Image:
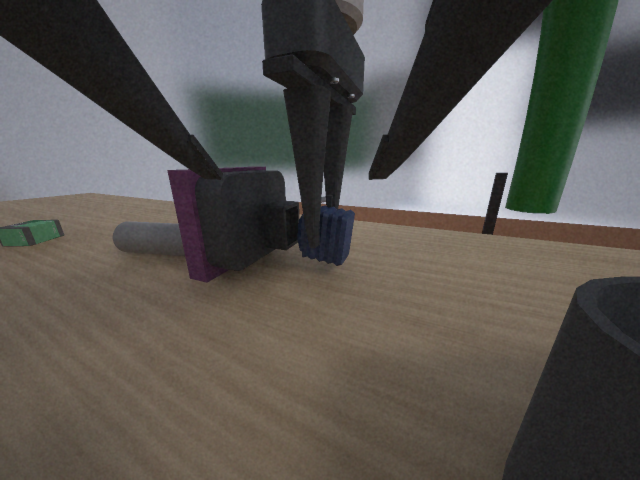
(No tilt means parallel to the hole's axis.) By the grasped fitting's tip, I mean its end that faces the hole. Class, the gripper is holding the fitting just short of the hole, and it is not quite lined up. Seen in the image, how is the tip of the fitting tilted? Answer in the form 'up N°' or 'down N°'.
up 5°
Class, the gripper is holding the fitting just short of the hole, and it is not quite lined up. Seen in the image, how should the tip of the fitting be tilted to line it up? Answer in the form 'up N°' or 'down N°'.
down 5°
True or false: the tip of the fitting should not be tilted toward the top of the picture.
True
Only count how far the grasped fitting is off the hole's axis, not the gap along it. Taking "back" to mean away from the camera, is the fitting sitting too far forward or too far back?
too far forward
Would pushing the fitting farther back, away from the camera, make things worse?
No
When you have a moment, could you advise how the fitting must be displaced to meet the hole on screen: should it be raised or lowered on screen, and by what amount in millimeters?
Raised, 1.6 mm
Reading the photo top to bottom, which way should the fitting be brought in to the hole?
Toward the top
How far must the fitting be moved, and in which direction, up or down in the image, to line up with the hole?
1.6 mm up
